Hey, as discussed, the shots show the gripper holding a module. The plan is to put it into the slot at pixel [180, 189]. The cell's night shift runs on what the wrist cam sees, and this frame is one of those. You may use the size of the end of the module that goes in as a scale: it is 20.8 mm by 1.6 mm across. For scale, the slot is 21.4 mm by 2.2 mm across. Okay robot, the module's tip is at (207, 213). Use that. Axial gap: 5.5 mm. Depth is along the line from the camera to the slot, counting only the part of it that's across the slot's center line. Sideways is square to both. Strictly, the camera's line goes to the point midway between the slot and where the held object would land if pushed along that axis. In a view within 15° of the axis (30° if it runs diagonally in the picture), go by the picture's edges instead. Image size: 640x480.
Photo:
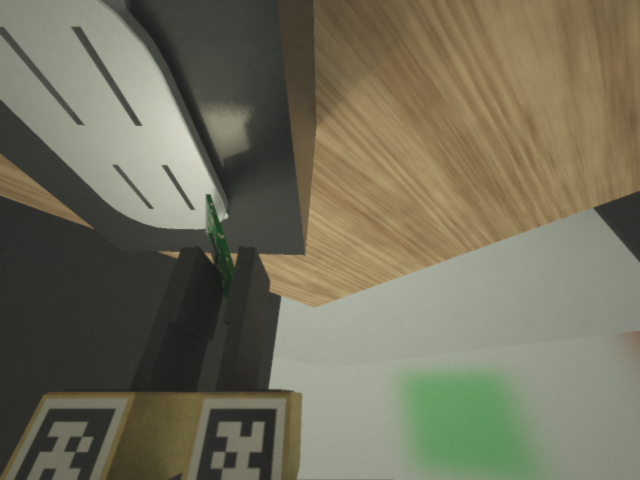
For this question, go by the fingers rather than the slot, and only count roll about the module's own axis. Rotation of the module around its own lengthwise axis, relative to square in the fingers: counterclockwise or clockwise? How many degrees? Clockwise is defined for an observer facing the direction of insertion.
Clockwise, 23°

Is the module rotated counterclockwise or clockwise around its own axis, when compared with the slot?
Clockwise

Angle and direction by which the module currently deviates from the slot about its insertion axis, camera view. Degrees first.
22° clockwise

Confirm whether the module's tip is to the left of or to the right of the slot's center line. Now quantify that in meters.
Right, 0.011 m

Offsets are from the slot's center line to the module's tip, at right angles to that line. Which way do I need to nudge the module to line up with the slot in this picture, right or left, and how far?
Left, 11 mm

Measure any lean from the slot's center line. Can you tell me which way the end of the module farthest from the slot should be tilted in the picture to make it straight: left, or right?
Left

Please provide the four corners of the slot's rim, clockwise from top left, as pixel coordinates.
(161, 164), (167, 165), (195, 210), (190, 209)

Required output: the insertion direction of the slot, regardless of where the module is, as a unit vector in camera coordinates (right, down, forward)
[0.04, -0.81, 0.58]

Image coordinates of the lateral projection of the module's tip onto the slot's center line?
(174, 200)

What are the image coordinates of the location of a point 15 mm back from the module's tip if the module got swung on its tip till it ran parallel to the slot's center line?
(193, 247)

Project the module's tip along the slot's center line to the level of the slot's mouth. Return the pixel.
(212, 203)
